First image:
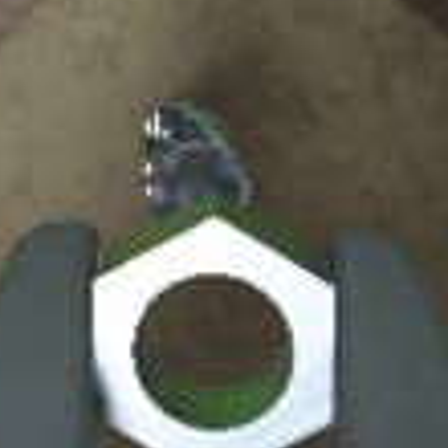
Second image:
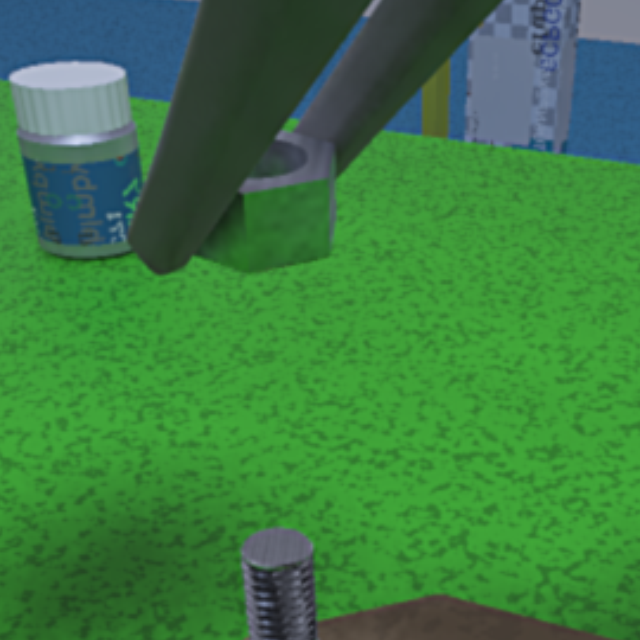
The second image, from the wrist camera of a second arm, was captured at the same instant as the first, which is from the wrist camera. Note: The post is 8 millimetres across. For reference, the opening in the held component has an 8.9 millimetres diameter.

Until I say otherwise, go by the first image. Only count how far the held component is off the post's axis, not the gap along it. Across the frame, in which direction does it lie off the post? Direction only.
left

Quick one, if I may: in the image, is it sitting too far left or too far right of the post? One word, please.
left

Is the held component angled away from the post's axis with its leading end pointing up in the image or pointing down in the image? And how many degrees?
3° up

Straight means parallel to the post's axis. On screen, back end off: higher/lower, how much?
Lower, 3°

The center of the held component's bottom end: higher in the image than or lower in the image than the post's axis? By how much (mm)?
1.5 mm lower

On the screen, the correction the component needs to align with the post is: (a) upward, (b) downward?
(a) upward
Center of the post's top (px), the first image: [199, 191]
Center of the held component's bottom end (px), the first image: [213, 313]
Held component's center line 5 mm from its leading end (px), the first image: [213, 341]
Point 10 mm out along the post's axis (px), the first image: [206, 214]
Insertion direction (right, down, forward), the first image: [0.02, -0.04, 1.00]
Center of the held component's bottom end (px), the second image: [260, 237]
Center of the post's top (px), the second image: [276, 546]
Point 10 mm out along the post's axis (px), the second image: [270, 463]
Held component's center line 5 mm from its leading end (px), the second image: [256, 179]
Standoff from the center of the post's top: 33.2 mm
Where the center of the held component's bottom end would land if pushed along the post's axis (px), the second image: [283, 553]
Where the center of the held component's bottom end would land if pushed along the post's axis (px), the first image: [188, 210]

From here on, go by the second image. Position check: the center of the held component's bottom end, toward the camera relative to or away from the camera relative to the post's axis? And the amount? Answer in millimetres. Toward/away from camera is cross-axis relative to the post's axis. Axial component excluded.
1.6 mm toward
